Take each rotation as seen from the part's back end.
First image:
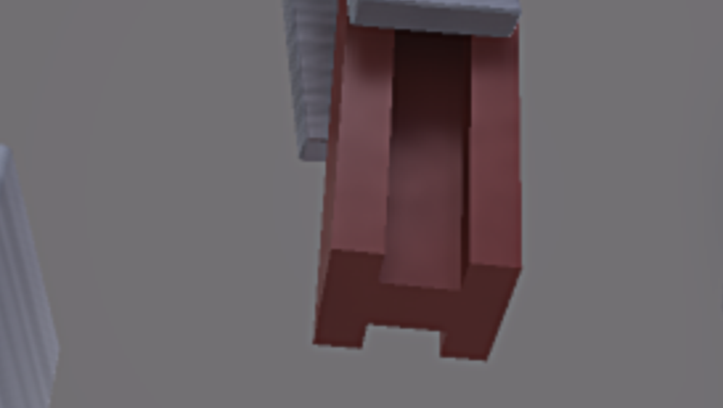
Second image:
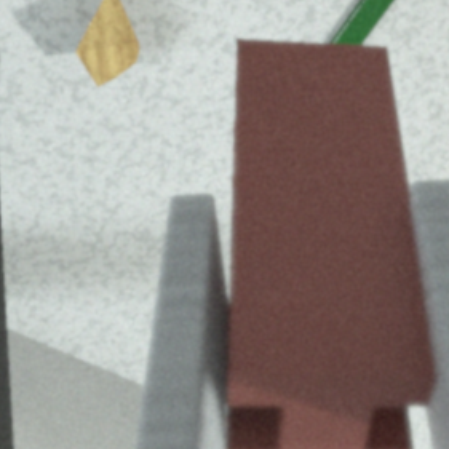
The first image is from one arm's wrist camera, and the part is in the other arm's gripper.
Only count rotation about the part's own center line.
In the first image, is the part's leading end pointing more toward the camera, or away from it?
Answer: Toward
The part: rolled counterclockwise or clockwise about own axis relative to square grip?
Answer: Clockwise
